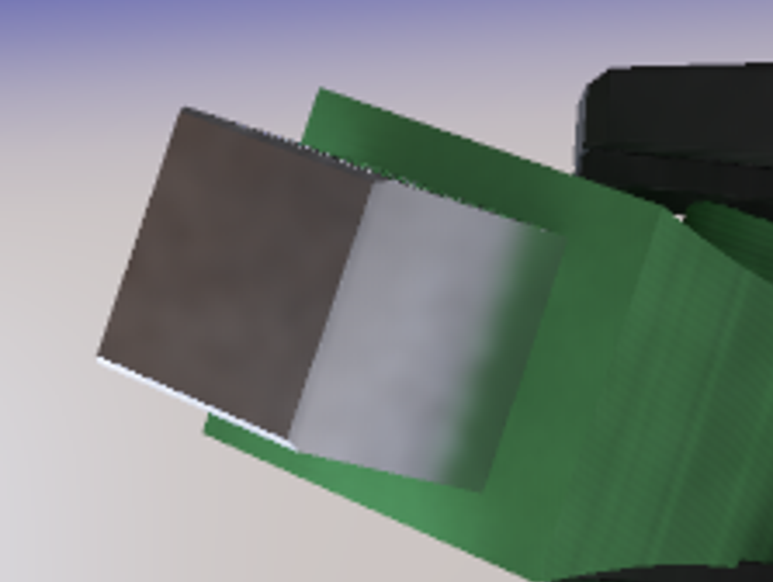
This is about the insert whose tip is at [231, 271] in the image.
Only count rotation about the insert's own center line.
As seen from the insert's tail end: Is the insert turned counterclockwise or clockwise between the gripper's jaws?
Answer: counterclockwise
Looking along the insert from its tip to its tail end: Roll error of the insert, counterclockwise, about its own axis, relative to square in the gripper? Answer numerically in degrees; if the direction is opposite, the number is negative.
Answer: -17.8
